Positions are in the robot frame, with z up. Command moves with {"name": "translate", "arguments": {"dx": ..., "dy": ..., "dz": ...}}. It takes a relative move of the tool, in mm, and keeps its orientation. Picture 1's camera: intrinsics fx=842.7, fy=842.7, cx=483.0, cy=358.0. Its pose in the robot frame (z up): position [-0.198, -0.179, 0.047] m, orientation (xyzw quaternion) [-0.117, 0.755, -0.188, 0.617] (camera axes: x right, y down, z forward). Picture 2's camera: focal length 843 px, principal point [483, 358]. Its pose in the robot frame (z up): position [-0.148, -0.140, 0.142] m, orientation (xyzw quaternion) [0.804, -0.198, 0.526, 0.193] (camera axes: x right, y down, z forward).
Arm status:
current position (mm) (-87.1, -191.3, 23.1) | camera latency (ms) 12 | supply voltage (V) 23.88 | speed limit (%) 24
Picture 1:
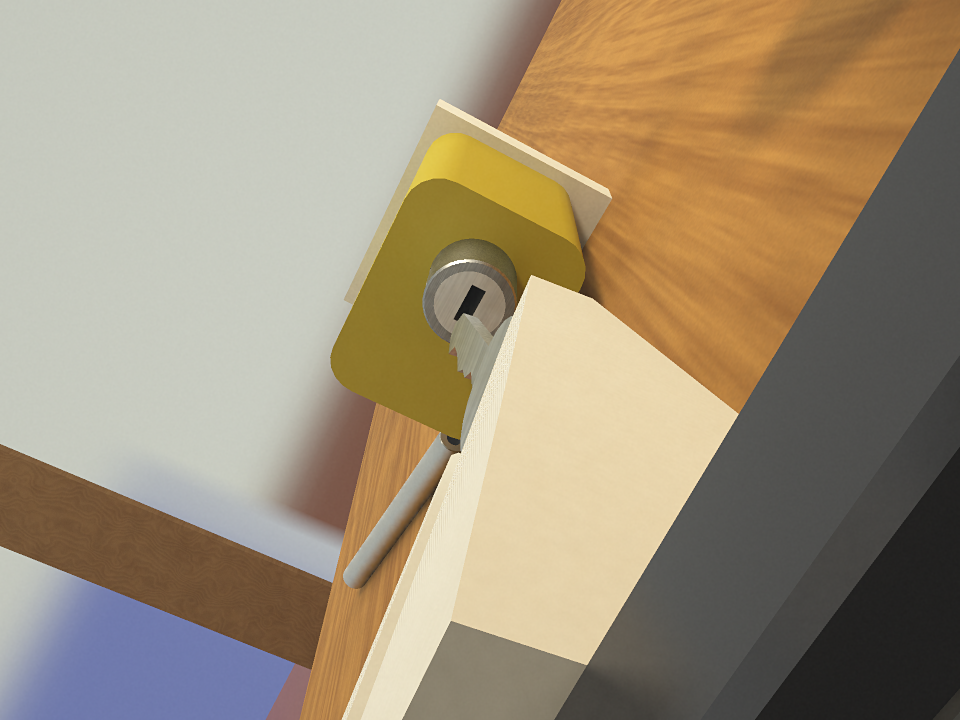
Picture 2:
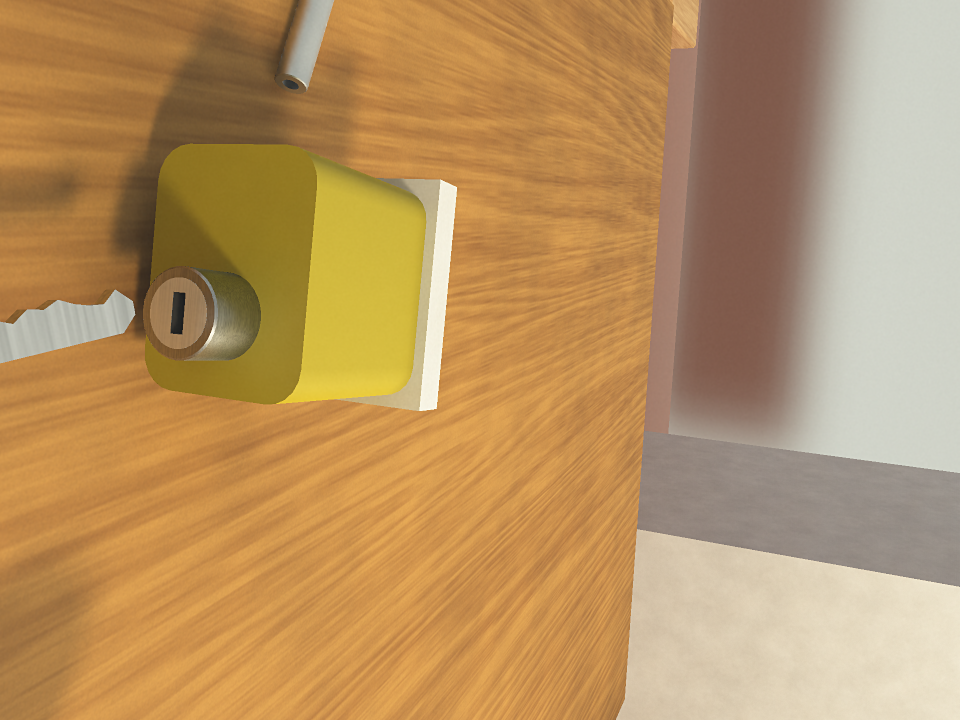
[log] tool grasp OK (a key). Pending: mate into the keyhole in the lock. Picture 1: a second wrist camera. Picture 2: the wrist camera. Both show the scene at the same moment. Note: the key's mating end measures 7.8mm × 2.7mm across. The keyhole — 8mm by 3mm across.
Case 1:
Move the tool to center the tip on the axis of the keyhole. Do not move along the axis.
{"name": "translate", "arguments": {"dx": -0.2, "dy": -0.3, "dz": -0.9}}
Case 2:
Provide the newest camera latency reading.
12 ms
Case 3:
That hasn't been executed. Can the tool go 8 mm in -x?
{"name": "translate", "arguments": {"dx": -8.0, "dy": 0.0, "dz": 0.0}}
